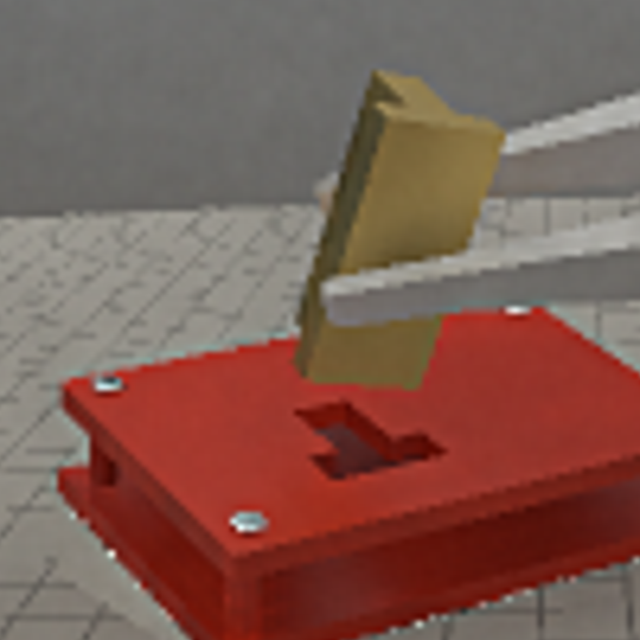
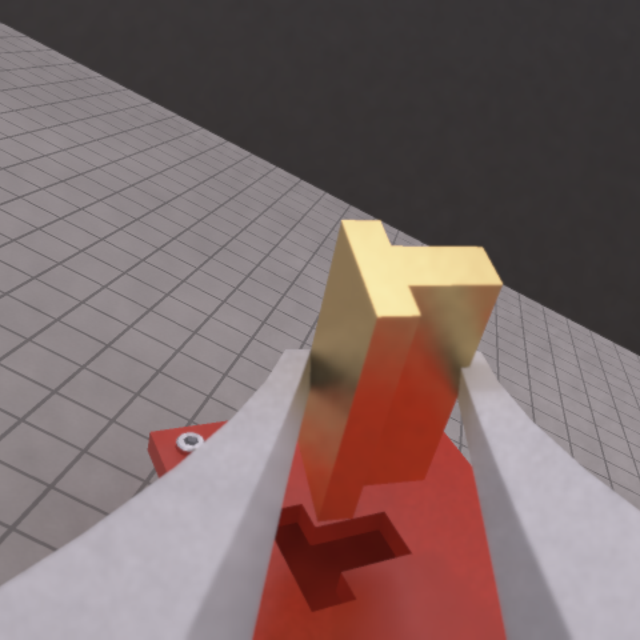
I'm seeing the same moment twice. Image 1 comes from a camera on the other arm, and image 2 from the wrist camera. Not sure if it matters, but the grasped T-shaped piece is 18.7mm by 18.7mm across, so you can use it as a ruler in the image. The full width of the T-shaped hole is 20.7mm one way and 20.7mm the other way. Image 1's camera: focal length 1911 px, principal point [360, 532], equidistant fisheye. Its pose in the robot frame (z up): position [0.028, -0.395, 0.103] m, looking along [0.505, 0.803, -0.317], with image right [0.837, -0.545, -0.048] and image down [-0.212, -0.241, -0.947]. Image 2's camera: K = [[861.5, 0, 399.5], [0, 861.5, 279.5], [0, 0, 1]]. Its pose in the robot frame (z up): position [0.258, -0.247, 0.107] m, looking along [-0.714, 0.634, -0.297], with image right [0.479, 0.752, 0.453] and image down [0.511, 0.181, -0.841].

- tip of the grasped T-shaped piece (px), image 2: [362, 465]
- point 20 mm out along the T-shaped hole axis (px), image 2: [371, 449]
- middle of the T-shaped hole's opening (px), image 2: [343, 545]
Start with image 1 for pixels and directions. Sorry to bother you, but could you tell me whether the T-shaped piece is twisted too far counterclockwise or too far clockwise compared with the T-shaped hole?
Clockwise
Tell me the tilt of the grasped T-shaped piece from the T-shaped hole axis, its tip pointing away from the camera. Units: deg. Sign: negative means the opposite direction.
-1
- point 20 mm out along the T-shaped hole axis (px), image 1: [368, 316]
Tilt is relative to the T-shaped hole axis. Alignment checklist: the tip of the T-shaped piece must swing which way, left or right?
right
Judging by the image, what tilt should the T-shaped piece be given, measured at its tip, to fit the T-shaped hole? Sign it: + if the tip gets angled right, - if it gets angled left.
11°
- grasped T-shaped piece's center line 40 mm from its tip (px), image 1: [419, 106]
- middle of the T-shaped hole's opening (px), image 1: [355, 435]
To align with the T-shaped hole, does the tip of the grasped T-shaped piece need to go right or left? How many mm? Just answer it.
right, 3.7 mm
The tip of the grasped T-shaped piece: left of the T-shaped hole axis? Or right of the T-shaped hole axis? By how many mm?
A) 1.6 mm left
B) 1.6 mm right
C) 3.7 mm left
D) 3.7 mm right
C
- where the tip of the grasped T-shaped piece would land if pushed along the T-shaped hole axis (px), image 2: [344, 528]
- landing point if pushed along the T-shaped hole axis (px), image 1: [331, 434]
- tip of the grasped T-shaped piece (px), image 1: [339, 353]
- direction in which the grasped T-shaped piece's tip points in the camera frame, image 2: [-0.23, 0.76, 0.61]
